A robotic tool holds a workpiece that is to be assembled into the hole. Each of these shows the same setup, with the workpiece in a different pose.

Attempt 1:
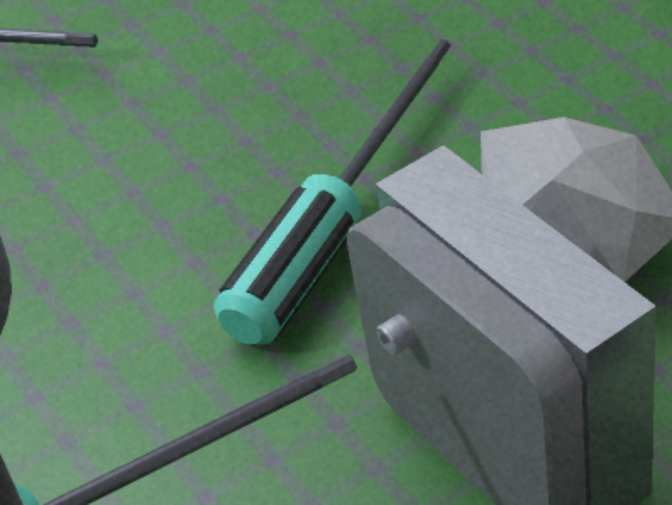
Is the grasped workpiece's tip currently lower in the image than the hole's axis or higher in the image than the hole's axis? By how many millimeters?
0.0 mm

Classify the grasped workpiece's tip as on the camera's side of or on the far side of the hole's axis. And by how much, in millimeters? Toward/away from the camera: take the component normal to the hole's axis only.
0.0 mm

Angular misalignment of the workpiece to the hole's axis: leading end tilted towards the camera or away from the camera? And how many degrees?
1° towards

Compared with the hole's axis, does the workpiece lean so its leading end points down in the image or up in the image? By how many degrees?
6° down

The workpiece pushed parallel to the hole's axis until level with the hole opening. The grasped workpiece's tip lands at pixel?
[385, 341]

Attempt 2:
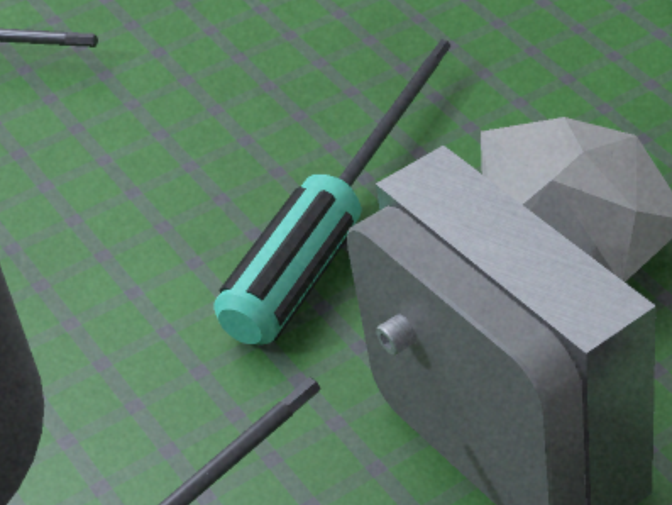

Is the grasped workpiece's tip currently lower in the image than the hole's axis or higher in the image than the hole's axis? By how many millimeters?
0.4 mm higher

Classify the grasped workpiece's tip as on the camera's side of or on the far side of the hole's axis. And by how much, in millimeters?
1.8 mm to the far side

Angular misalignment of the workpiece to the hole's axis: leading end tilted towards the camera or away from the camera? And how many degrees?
6° away

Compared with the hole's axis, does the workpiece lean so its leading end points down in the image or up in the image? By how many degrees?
8° up

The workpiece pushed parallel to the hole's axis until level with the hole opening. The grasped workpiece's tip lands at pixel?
[382, 341]

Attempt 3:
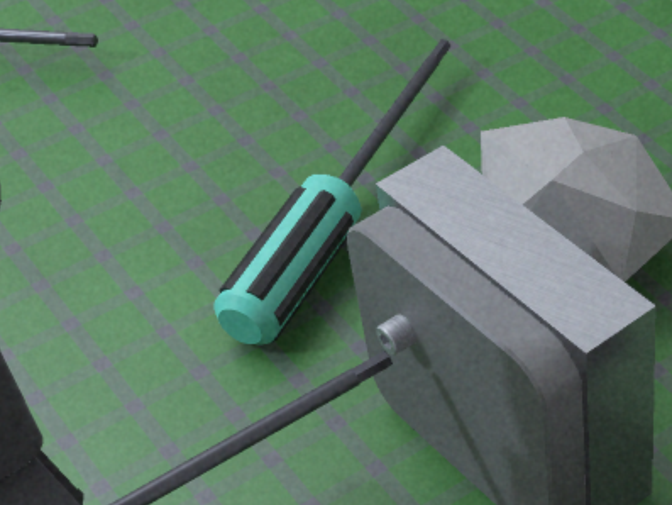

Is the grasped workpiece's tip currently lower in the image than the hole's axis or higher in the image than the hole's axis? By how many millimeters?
3.8 mm lower

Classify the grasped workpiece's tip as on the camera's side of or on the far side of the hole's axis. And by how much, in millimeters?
1.4 mm to the camera's side

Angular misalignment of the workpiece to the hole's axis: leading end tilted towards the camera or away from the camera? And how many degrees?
2° towards

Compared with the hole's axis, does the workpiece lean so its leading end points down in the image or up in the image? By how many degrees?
3° down

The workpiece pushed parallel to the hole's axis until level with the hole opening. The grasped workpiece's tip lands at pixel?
[395, 353]

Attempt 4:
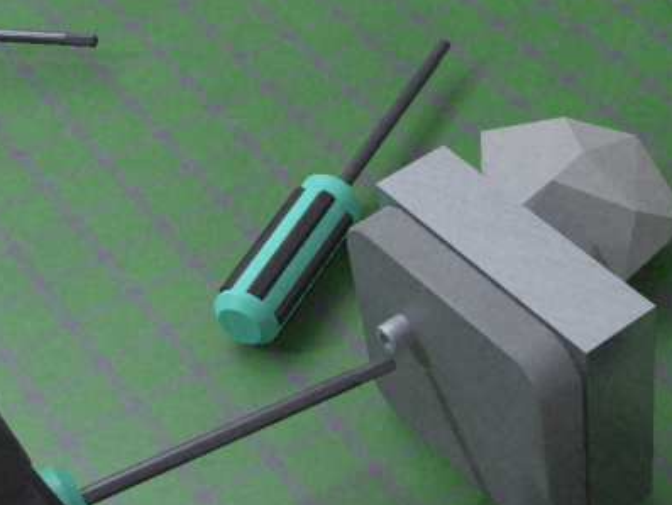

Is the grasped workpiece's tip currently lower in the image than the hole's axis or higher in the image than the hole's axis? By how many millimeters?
5.1 mm lower

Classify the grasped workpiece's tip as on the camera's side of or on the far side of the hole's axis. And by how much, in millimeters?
1.7 mm to the far side

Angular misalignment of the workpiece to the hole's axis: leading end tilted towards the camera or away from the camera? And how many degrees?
7° towards

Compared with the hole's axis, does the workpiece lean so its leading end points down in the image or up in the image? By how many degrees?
8° down

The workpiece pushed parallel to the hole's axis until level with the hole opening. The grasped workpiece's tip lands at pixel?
[394, 359]

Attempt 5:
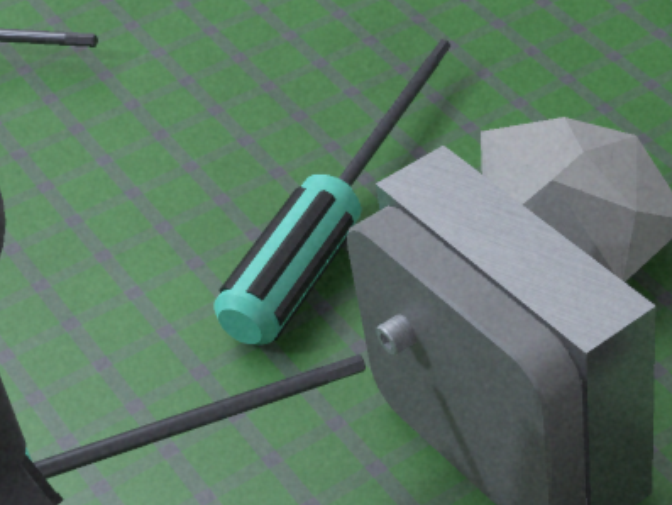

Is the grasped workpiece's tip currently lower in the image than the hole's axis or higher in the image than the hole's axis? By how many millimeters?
1.4 mm lower

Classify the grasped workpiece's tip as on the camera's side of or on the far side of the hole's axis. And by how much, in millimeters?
1.9 mm to the far side

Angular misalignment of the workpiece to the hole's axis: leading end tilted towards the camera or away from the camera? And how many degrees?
6° towards

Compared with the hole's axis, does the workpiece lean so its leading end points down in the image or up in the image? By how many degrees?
13° down

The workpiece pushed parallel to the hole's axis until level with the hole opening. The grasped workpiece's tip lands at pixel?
[386, 347]

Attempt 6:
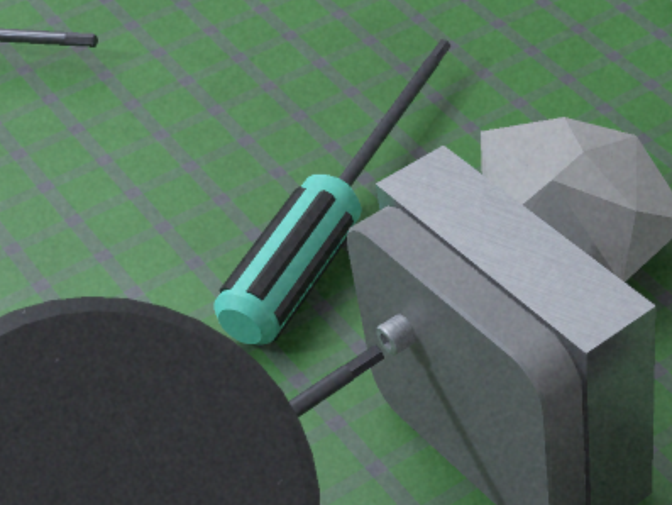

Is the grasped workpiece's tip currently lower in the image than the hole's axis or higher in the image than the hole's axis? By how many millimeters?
1.3 mm lower

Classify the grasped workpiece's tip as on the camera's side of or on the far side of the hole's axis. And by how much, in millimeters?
0.7 mm to the far side

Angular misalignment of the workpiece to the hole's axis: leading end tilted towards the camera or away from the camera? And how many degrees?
2° away

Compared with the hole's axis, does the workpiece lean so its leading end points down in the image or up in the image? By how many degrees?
2° up

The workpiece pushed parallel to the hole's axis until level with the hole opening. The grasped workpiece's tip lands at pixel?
[387, 346]
